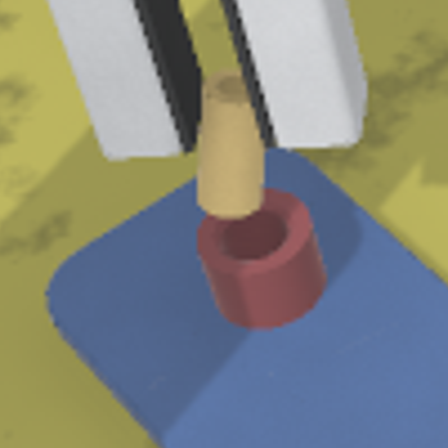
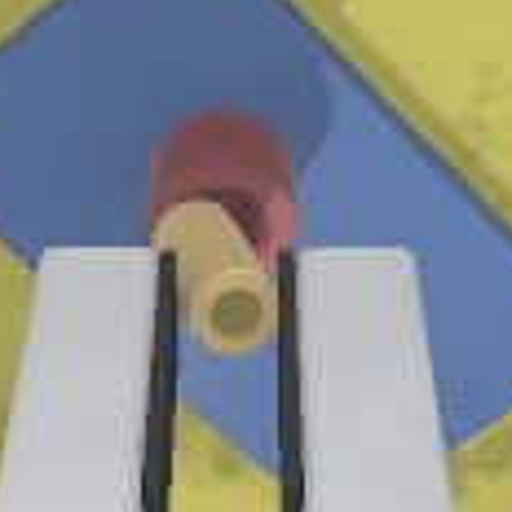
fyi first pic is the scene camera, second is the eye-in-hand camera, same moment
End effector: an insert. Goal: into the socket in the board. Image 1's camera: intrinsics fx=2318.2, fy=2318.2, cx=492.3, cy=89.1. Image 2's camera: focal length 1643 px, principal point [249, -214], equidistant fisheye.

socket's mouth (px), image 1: [253, 231]
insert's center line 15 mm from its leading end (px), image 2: [222, 288]
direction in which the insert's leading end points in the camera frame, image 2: [-0.24, -0.11, 0.97]
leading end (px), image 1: [229, 198]
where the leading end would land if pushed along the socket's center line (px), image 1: [237, 222]

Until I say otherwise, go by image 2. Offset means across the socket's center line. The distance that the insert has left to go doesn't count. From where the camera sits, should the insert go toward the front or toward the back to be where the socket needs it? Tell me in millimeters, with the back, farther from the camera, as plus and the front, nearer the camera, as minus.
+2.0 mm
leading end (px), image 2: [194, 240]

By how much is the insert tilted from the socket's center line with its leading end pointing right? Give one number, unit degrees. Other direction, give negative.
-13

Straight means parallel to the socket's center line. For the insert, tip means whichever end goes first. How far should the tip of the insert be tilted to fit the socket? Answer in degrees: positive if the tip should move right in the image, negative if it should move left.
+13°
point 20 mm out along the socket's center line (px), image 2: [218, 321]
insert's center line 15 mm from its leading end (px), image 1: [234, 123]
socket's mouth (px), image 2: [220, 228]
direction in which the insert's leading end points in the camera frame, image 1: [-0.11, 0.83, 0.55]
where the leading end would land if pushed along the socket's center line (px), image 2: [196, 214]

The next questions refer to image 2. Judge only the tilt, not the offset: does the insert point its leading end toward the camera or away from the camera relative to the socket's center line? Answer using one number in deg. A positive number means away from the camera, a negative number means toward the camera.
+12

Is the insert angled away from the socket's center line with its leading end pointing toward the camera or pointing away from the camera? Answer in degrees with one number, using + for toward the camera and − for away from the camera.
-12
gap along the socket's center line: 6.0 mm
